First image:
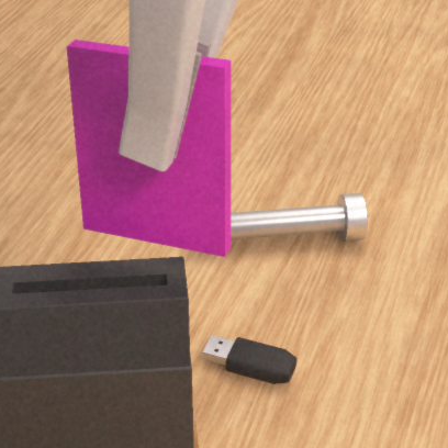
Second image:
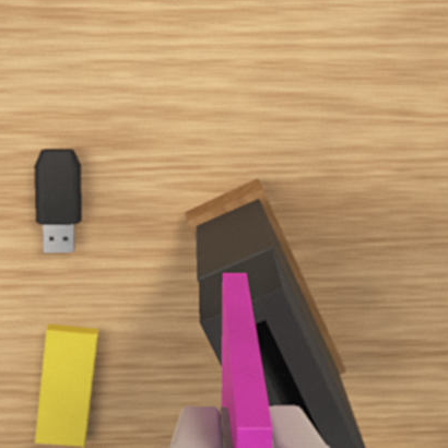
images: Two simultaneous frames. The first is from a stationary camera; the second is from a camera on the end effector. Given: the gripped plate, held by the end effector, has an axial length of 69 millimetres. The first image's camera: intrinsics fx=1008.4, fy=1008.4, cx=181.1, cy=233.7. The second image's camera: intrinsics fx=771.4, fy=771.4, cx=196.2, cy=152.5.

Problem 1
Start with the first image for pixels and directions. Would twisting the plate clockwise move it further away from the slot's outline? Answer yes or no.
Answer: Yes
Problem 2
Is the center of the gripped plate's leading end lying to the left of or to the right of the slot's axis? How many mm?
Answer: right, 23.7 mm
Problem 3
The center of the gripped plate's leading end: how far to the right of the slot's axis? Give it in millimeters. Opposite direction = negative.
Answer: 23.7
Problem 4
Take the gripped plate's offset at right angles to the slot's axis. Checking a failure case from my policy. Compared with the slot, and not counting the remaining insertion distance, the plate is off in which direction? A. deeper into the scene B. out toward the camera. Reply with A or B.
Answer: A
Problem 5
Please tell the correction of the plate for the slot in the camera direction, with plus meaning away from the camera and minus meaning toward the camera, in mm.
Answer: -8.1 mm
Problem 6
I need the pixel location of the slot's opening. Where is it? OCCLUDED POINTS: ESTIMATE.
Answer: (90, 283)
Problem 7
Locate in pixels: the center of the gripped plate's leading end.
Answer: (155, 238)
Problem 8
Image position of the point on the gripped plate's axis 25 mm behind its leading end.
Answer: (152, 176)
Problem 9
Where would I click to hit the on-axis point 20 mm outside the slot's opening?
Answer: (85, 235)
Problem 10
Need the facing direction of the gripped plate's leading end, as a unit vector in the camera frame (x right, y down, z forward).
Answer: [0.02, 0.84, 0.55]
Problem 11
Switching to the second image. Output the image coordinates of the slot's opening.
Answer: (292, 401)
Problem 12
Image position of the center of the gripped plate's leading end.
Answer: (233, 365)
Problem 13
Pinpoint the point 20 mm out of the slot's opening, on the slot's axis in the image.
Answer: (301, 443)
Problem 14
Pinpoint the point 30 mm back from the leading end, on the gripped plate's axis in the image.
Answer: (239, 431)
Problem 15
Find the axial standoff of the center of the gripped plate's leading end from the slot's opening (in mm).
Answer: 11.5 mm
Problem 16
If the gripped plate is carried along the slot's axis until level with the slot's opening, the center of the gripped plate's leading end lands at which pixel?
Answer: (231, 345)
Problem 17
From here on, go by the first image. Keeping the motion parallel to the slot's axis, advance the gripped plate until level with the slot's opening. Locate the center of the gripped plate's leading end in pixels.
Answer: (157, 265)
